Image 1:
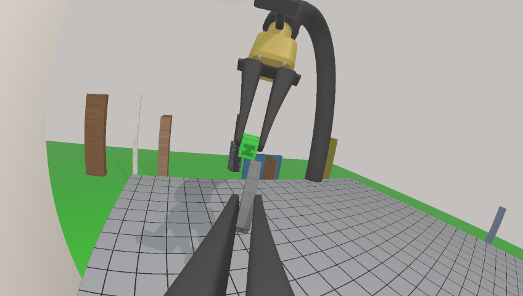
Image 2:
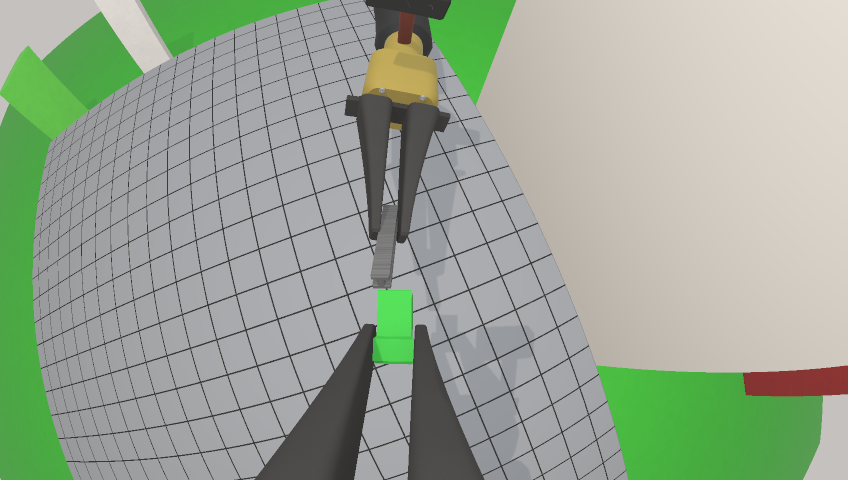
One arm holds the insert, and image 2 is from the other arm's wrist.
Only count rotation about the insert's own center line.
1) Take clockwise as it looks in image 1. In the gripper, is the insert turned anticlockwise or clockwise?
clockwise

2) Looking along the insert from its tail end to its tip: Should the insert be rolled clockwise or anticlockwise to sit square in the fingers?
anticlockwise

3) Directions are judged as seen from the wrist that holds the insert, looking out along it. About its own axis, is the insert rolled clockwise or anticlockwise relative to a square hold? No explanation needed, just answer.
clockwise
